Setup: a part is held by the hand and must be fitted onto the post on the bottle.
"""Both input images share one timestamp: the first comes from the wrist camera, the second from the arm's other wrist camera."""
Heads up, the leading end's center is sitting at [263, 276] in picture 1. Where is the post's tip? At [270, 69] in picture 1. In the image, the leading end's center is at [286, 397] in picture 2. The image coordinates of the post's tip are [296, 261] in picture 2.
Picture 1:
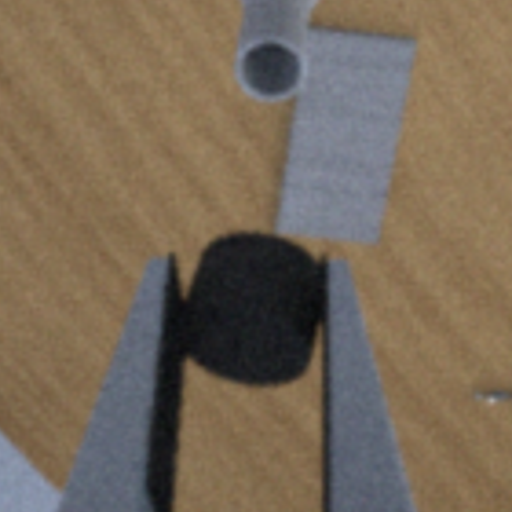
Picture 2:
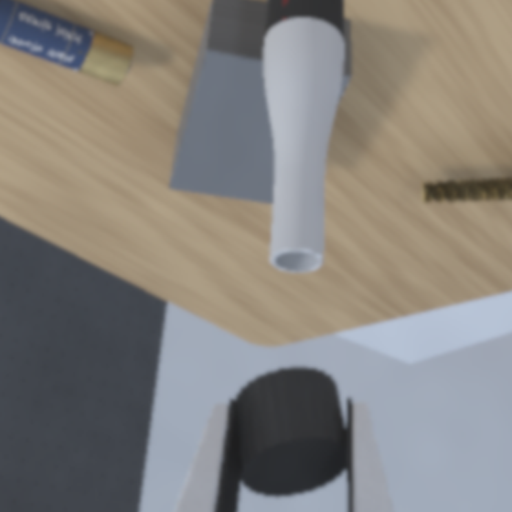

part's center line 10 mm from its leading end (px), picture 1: [245, 336]
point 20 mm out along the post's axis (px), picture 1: [264, 133]
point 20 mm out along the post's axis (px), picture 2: [293, 362]
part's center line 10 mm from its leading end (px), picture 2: [295, 457]
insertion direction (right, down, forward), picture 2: [-0.01, -0.80, 0.61]
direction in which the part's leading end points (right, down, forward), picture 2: [-0.20, -0.61, 0.77]
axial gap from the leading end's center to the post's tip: 30.9 mm
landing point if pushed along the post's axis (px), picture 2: [292, 225]
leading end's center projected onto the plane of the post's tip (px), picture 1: [272, 159]

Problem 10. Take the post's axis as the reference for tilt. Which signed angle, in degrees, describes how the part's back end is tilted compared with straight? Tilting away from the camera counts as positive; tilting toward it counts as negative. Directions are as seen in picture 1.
+15°

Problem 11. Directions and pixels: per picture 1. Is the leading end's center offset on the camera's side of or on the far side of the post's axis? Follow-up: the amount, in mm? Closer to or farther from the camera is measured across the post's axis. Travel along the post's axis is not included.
15.0 mm to the far side

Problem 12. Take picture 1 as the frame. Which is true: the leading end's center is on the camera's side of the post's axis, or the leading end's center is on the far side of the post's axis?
far side

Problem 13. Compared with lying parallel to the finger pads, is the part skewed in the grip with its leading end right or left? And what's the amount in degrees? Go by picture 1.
11 degrees right

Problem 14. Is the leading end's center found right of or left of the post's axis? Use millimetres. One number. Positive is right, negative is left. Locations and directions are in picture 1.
1.4

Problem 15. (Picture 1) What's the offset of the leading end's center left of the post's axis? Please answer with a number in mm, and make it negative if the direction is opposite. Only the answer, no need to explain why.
-1.4
